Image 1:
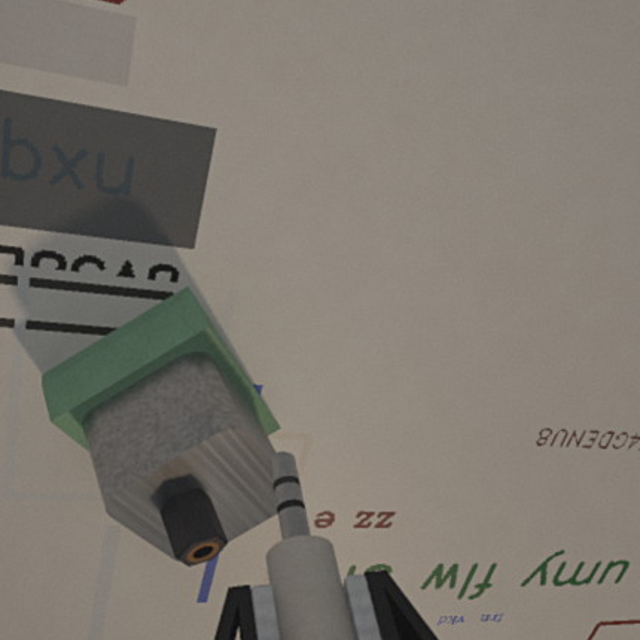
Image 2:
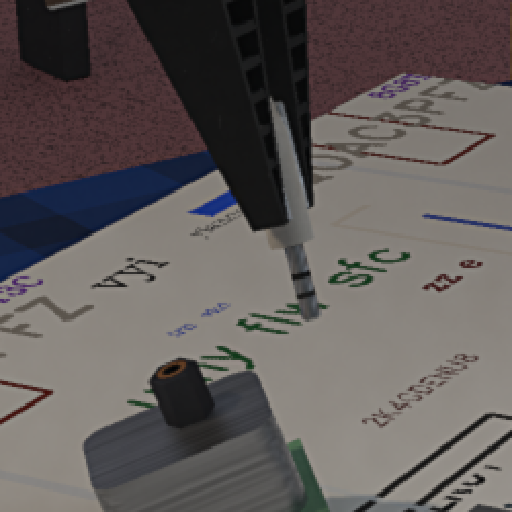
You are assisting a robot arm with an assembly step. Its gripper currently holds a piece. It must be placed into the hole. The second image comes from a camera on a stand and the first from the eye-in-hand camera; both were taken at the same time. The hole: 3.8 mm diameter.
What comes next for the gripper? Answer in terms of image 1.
Tilt the piece's rear end 14° right and 5° farther from the camera, pivoting on its tip. Move the piece 16.3 mm left and 31.0 mm farther from the camera. Then guide it straight in.
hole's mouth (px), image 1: [203, 552]
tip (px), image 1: [281, 457]
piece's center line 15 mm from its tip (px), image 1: [301, 561]
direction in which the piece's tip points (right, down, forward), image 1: [-0.11, -0.69, 0.71]
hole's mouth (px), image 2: [171, 369]
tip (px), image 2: [312, 319]
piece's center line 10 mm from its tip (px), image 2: [298, 264]
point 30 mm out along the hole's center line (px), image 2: [110, 227]
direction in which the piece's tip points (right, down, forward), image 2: [0.26, 0.94, 0.21]
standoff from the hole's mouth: 7.6 mm
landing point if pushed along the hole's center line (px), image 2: [327, 356]
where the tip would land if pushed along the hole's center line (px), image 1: [259, 414]
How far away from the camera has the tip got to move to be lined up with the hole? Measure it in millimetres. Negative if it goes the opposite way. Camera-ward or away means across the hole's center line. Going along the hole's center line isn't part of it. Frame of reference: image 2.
22.4
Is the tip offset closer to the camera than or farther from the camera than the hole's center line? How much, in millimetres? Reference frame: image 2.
22.4 mm closer
